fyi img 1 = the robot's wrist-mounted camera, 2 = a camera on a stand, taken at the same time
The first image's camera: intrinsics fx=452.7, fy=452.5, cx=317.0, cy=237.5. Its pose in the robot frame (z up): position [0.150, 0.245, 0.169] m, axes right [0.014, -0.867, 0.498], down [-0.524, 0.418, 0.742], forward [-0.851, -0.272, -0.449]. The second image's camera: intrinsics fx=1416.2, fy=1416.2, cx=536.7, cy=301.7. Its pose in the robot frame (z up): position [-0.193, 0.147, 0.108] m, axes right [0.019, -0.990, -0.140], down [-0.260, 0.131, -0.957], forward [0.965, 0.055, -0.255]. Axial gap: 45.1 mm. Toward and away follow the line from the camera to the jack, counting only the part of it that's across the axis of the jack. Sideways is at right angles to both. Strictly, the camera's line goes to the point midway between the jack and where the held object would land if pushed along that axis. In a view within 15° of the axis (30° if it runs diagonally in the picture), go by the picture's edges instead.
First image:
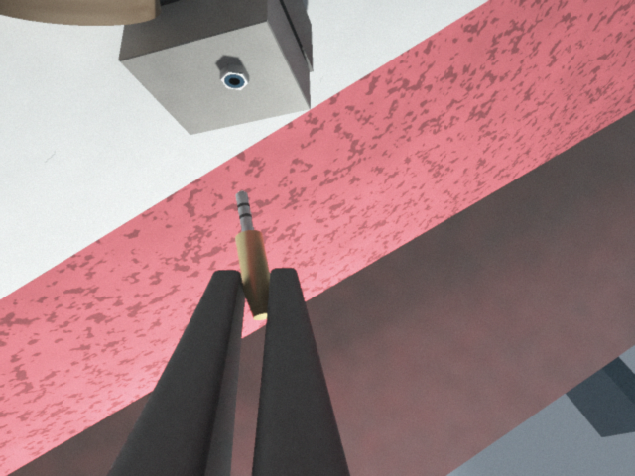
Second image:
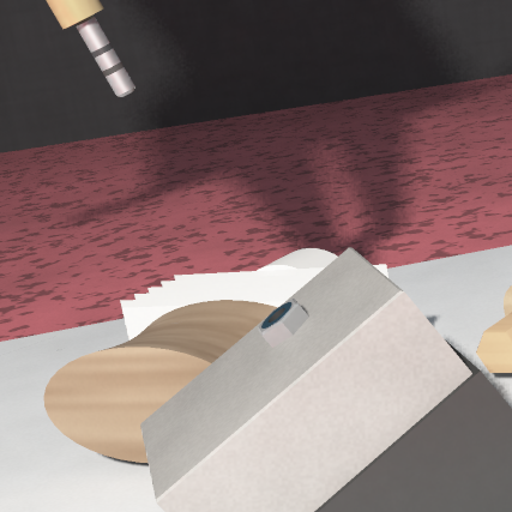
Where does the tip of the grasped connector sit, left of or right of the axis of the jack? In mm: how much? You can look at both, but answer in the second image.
right, 5.9 mm
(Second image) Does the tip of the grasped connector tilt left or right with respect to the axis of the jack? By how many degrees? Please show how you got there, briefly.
Tip at (127, 93)
10 mm back along its center line: (96, 40)
If it were straight, that would be at (86, 46)
The difference has a component of 11.5 px right
At about 6.04 px/mm, that's 11.5 / 6.04 = 1.9 mm
Its back end leans asin(1.9 / 10) = 11° that way, so its tip points left
Answer: left, 11°
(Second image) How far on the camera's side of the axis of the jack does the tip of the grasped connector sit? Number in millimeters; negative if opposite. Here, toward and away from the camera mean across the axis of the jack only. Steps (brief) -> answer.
The second image: tip at (127, 93), jack at (276, 315)
The first image: tip at (241, 193), jack at (234, 81)
Let g be the gap along the axis, d the offset away from the second image's camera, and s the offset to the right in the second image
s ≈ 5.9 mm
In the second image it looks 44.6 mm out along the axis: 0.97 g + 0.25 d = 44.6
In the first image it looks 30.1 mm out along the axis: 0.76 g - 0.57 d - 0.31 s = 30.1
Solving: g = 45.0 mm, d = 3.9 mm
Answer: -3.9
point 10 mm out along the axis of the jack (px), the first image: (233, 105)
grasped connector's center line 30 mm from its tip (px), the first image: (258, 290)
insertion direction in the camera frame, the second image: [0.58, 0.73, 0.36]
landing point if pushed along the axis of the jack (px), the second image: (298, 289)
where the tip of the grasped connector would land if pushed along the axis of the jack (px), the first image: (245, 69)
